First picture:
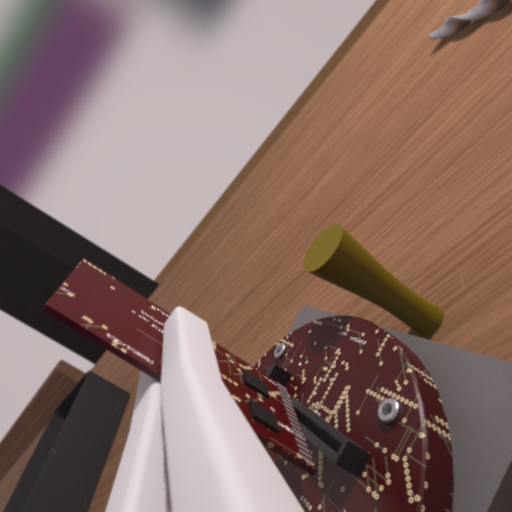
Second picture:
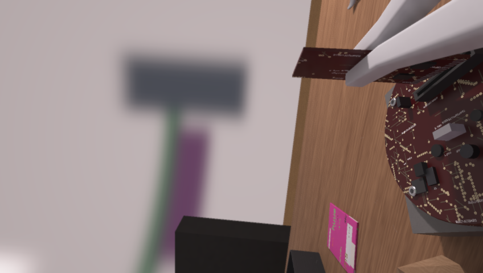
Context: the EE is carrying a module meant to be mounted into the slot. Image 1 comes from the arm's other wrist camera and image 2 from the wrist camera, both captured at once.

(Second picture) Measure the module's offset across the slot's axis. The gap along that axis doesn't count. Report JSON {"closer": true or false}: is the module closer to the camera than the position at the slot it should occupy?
{"closer": true}
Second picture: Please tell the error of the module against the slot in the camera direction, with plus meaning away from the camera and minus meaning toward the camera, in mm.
-5 mm
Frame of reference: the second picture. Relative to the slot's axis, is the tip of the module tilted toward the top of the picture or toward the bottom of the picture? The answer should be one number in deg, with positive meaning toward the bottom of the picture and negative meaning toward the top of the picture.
-0.8
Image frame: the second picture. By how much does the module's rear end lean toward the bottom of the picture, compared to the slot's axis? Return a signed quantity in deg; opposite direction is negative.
0.8
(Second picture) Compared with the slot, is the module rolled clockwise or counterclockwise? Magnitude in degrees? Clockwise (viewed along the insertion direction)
Clockwise, 18.8°
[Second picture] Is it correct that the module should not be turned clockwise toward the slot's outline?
Yes
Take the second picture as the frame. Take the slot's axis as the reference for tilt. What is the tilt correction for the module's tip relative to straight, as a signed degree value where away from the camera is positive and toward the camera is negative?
+2.0°
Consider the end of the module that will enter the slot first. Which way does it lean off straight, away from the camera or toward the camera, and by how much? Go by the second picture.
Toward the camera, 2.0°
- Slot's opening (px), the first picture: [304, 421]
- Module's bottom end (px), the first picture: [298, 426]
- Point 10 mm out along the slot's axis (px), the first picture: [274, 403]
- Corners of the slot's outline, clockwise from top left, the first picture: [281, 397], [339, 444], [335, 453], [277, 403]
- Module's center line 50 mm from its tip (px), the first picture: [135, 324]
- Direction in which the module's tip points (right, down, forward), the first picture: [0.83, 0.55, 0.12]
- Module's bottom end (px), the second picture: [439, 71]
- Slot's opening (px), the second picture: [439, 76]
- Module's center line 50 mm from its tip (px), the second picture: [335, 66]
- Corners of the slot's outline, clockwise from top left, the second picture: [415, 93], [468, 49], [469, 53], [416, 96]
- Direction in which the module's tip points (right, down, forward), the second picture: [0.99, 0.08, -0.08]
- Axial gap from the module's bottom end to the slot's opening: 4 mm
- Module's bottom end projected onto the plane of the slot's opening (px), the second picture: [447, 72]
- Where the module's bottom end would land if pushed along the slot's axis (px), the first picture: [310, 433]
